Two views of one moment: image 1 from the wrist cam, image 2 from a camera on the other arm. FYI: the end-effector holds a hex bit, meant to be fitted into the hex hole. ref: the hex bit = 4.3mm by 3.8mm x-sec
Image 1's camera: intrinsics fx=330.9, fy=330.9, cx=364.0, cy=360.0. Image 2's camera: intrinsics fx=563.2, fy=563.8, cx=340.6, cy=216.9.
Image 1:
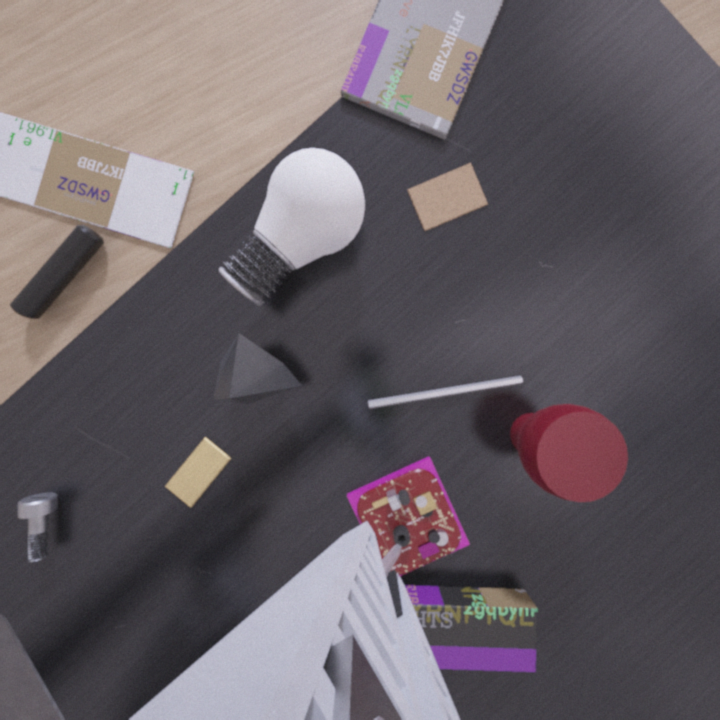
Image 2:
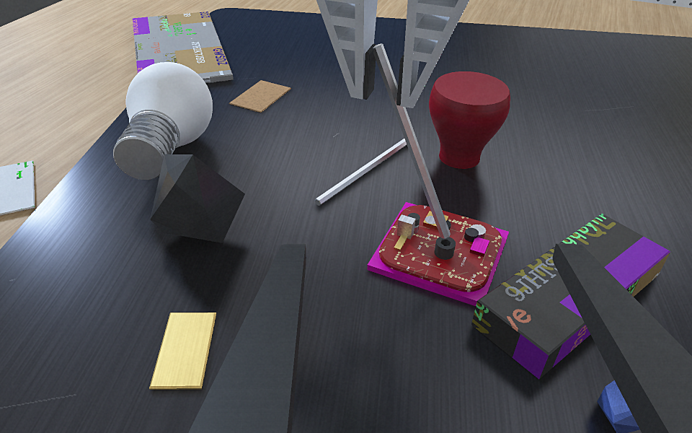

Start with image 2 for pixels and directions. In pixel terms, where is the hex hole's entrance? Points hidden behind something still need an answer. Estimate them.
(445, 242)

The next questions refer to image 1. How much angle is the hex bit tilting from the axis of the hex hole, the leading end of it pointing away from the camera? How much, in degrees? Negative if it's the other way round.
25

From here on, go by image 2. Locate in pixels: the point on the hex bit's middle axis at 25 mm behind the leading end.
(427, 186)

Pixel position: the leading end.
(445, 236)

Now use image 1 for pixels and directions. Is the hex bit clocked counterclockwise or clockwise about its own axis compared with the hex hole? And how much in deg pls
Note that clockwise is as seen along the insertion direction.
Unclear from this view: probably between 4° clockwise and 24° counterclockwise. I'd look again from closer, or from another side.

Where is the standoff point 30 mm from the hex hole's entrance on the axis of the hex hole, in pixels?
(409, 577)

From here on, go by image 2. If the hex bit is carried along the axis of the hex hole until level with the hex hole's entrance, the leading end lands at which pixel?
(443, 247)

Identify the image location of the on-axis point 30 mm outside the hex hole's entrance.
(455, 186)

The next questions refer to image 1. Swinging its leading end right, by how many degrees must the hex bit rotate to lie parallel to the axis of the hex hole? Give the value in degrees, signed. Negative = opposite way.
-5

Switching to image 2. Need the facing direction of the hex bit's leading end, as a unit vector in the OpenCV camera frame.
[0.37, 0.83, 0.42]

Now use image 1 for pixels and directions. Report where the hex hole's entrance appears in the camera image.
(402, 539)

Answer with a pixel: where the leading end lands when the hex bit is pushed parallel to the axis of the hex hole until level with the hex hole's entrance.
(396, 541)

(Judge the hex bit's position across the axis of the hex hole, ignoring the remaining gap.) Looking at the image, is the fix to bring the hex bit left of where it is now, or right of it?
The fix is to bring it right.

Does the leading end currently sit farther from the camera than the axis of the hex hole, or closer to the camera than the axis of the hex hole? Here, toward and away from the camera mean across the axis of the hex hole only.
Farther

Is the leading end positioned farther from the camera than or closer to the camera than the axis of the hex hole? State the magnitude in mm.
0.9 mm farther

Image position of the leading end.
(397, 548)

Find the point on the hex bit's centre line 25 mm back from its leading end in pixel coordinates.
(393, 555)
